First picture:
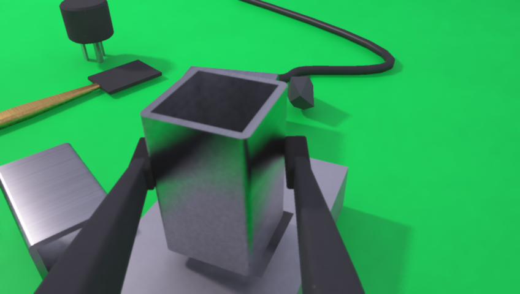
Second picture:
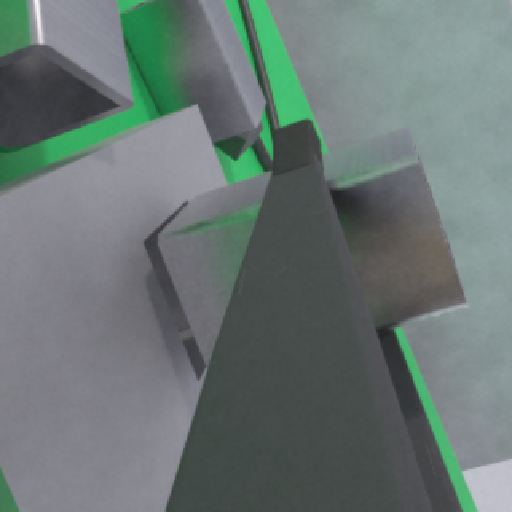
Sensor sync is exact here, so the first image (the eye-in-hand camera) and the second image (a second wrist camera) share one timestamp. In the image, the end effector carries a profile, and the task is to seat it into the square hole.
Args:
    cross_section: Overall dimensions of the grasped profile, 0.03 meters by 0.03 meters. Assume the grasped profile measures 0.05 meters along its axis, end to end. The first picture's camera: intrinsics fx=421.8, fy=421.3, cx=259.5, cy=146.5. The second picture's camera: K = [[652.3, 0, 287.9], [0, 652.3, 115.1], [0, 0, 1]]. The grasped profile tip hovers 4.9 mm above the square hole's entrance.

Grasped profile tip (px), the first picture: [227, 228]
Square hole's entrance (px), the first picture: [238, 230]
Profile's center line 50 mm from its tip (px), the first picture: [217, 98]
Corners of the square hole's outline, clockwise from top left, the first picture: [219, 192], [293, 213], [261, 278], [177, 248]
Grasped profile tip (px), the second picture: [204, 278]
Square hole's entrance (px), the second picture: [192, 282]
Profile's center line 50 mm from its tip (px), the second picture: [436, 208]
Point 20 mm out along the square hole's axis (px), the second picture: [277, 255]
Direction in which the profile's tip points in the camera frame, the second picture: [-0.93, 0.32, 0.18]
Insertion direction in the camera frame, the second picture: [-0.93, 0.32, 0.18]
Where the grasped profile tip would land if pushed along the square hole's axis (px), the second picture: [183, 285]
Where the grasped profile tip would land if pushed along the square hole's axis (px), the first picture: [228, 238]

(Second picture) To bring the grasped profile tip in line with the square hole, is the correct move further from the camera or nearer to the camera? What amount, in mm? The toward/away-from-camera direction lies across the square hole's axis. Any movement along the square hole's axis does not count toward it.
Further, 5.1 mm

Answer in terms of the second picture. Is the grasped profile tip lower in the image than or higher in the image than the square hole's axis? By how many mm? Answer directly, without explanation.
0.0 mm

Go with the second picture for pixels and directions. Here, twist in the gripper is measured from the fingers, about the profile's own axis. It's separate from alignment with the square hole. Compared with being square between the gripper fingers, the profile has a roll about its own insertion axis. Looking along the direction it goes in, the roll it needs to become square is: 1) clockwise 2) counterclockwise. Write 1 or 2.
2

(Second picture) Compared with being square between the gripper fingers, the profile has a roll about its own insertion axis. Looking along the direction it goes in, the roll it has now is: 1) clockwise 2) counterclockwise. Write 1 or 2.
1
